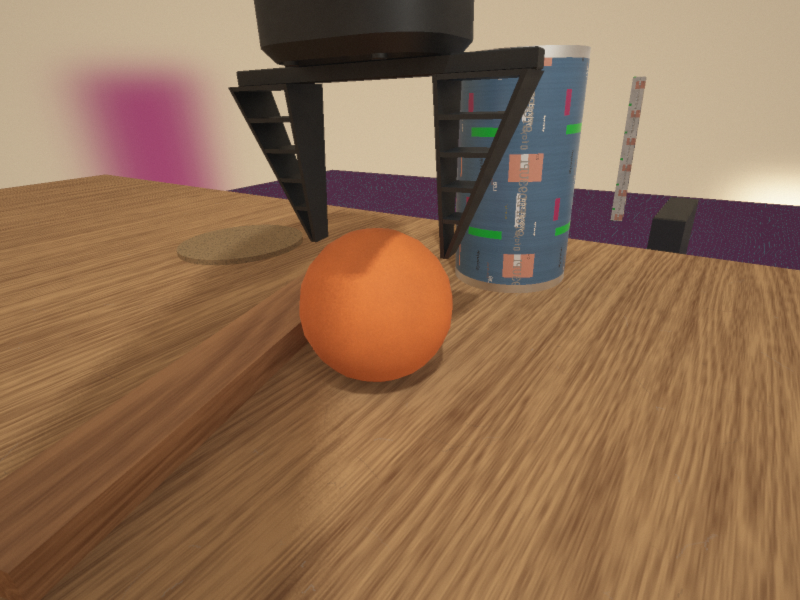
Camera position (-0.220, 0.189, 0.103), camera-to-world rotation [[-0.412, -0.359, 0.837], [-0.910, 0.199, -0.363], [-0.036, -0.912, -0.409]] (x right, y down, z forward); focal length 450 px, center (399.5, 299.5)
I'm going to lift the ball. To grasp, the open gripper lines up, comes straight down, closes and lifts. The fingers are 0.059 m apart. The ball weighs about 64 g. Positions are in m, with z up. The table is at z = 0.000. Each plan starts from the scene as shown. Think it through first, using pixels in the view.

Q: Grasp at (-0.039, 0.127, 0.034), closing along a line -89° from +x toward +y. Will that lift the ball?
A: Open fingertips: (299, 278) and (423, 255)
Their height above the table: 0.034 m
Way in: clear.
The fingers overlap it by 0.008 m from their tips.
They only catch its edge, so the first finger pushes it aside.
Answer: No

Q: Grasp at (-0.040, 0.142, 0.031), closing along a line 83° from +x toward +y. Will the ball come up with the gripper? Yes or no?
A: Open fingertips: (264, 289) and (398, 270)
Their height above the table: 0.031 m
Way in: clear.
The fingers overlap it by 0.015 m from their tips.
They only catch its edge, so the first finger pushes it aside.
Answer: No
